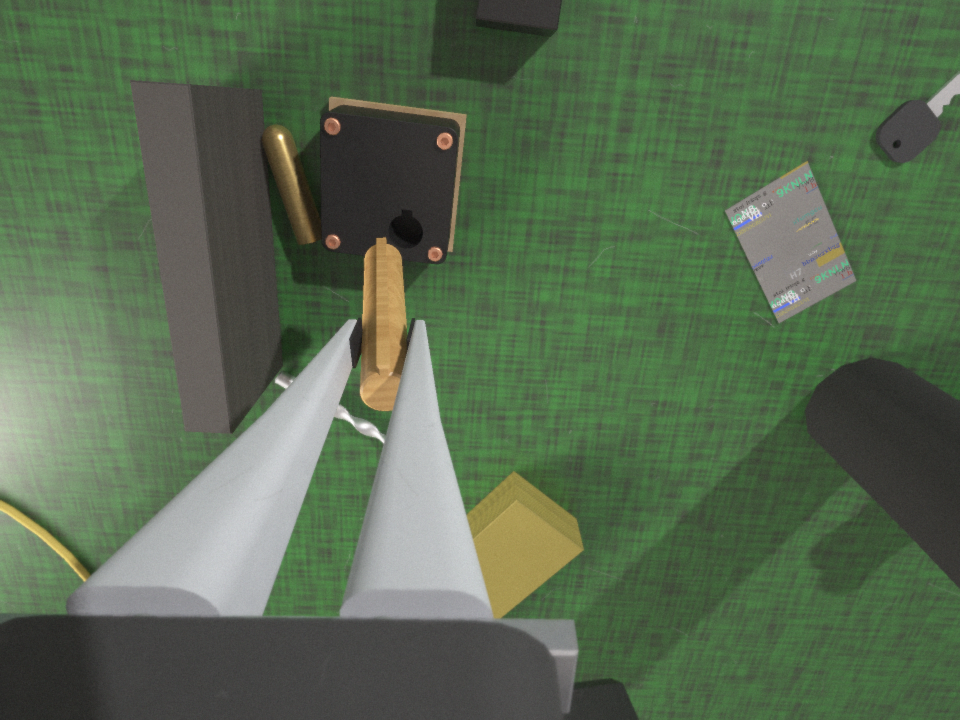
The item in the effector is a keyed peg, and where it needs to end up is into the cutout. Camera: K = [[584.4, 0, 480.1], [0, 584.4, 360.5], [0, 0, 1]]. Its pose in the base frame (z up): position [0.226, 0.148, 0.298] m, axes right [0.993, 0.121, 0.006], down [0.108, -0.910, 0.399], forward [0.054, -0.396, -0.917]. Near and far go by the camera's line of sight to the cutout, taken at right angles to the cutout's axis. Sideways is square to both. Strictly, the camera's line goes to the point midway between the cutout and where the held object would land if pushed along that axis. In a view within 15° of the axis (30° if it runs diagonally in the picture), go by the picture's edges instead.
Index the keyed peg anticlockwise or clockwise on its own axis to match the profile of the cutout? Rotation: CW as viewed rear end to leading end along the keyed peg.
Clockwise
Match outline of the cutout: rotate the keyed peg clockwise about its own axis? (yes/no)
Yes
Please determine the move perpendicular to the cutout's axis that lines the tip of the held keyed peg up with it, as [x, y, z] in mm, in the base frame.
[4.5, -0.1, 0.0]
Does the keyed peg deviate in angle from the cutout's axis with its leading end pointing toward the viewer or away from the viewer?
Toward
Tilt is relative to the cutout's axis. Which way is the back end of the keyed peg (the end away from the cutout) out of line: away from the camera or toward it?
Away from the camera
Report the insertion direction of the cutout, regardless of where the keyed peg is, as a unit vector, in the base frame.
[0.00, 0.11, -0.99]
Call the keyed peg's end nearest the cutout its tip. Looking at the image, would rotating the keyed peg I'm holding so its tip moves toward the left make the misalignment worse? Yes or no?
Yes
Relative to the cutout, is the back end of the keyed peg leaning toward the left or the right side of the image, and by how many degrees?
Toward the right side, 11 degrees
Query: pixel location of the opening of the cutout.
[405, 232]
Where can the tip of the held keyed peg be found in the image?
[383, 259]
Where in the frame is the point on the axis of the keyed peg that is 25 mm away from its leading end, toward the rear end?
[383, 290]
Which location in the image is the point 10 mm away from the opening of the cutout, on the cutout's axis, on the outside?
[403, 238]
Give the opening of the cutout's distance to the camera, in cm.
27.7 cm
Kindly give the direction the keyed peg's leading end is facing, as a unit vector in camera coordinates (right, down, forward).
[-0.14, -0.59, 0.79]
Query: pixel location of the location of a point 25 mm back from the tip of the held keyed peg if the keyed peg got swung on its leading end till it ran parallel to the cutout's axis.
[372, 283]
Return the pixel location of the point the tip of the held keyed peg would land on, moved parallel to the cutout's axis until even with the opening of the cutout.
[395, 230]
